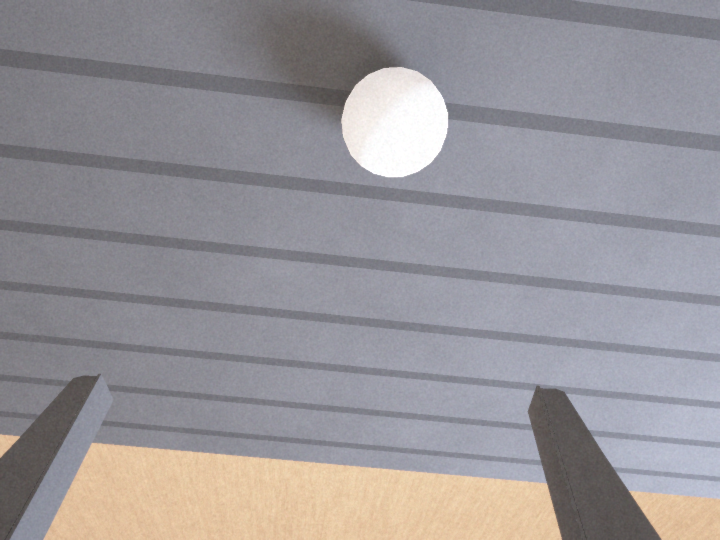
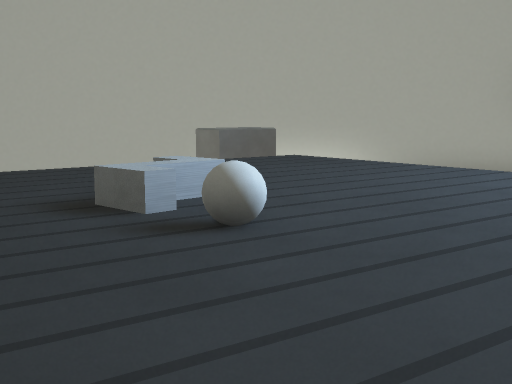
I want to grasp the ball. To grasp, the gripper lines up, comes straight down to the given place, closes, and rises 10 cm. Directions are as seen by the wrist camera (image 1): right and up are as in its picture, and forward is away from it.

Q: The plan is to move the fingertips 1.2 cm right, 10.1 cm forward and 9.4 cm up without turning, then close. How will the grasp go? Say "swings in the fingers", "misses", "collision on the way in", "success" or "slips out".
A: slips out
